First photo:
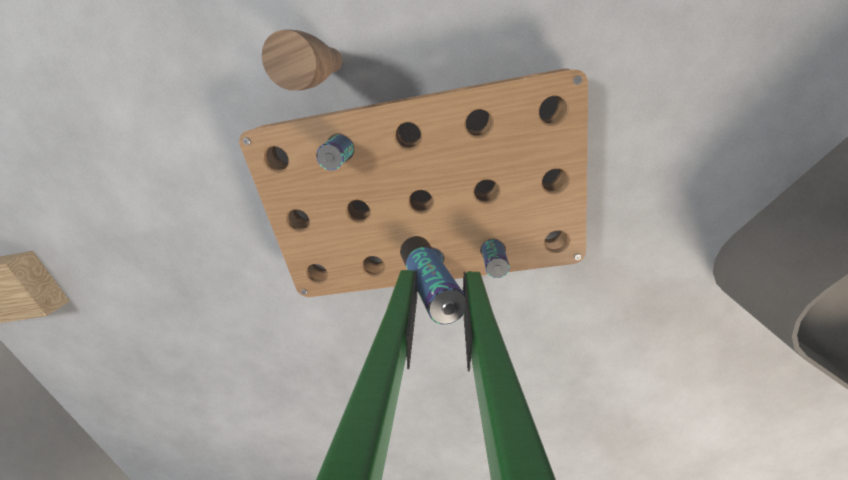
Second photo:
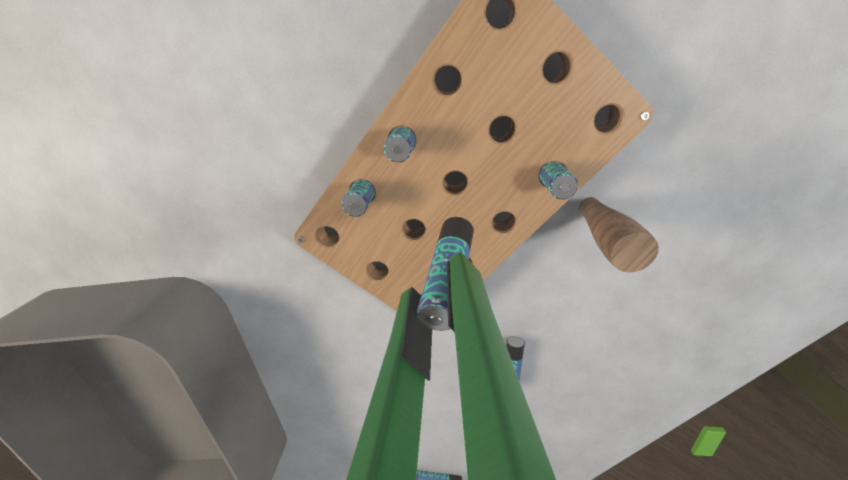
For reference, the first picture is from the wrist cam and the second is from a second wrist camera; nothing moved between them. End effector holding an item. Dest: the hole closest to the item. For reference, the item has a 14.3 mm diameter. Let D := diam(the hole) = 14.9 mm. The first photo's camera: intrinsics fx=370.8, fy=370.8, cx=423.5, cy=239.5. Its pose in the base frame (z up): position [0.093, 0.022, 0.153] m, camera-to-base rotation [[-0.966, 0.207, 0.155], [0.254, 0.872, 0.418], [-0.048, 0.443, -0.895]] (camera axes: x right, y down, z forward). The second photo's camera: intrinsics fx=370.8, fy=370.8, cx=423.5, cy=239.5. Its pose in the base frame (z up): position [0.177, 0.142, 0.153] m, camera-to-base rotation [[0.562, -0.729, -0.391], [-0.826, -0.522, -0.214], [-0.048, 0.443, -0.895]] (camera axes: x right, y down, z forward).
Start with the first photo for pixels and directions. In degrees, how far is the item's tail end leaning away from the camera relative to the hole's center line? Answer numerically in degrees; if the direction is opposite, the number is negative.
-7

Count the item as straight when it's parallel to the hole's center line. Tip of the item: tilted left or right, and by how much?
Left by 16°

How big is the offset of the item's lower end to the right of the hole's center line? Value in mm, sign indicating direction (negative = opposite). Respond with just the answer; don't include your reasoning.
1.0

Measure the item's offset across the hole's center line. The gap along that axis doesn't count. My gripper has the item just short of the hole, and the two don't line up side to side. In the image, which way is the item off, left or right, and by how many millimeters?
Right, 1.0 mm
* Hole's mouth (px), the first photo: (420, 201)
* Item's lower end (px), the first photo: (415, 250)
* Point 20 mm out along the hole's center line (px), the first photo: (418, 214)
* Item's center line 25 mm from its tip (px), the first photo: (429, 274)
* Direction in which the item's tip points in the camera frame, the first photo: [-0.25, -0.36, 0.90]
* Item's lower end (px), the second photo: (457, 229)
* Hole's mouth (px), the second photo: (455, 183)
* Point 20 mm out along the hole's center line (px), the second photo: (456, 194)
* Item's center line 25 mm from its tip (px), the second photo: (448, 268)
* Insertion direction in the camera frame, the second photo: [0.05, -0.44, 0.90]
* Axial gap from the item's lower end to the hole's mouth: 63.8 mm
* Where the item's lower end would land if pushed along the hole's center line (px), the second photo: (454, 184)
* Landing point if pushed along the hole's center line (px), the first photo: (422, 201)

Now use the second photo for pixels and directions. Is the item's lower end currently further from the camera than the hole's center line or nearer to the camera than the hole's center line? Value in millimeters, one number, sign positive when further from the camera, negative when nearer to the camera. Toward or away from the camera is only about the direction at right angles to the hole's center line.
0.6

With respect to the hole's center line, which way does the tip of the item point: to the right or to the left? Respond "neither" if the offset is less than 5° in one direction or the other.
Right

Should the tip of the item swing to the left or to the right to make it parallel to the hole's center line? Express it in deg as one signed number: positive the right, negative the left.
-11

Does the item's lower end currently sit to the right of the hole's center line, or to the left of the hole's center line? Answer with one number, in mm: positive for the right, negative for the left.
-0.8

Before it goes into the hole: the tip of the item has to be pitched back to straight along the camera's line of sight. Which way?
Away from the lens

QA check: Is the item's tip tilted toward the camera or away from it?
The tip is tilted 13° toward the camera.
